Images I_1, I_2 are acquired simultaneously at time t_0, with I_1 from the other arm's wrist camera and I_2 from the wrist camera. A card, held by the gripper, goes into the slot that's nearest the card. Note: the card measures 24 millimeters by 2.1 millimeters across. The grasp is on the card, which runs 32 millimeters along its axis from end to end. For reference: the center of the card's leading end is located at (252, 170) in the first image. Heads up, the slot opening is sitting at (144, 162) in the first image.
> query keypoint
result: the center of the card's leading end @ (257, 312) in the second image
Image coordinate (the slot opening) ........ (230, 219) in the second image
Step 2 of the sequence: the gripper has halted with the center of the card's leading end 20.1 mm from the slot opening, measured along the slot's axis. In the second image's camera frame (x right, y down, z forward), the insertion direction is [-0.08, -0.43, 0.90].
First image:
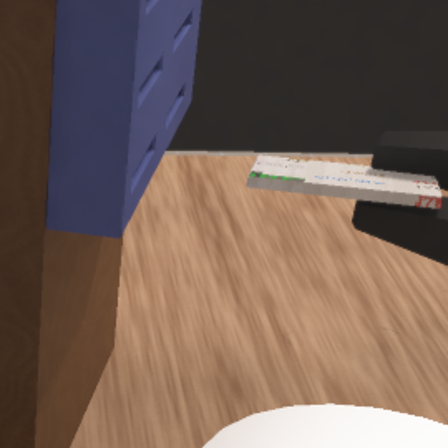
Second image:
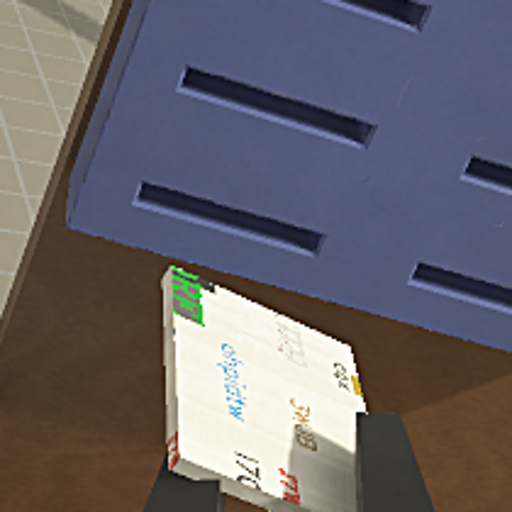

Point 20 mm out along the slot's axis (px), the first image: (250, 173)
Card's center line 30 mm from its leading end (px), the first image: (425, 188)
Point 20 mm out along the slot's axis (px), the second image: (242, 307)
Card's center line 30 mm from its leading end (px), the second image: (284, 494)
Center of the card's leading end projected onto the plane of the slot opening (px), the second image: (244, 223)
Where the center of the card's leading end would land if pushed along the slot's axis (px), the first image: (145, 159)

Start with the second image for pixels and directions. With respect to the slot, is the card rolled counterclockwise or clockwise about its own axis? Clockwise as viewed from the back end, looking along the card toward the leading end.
Clockwise

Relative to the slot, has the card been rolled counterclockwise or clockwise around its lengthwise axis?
Clockwise

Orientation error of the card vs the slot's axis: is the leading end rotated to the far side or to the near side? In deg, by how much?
0°

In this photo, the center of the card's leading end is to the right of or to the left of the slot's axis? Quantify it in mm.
Right, 2 mm

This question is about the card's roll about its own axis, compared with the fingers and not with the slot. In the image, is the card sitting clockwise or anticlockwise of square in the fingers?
clockwise

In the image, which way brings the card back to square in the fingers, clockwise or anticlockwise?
anticlockwise
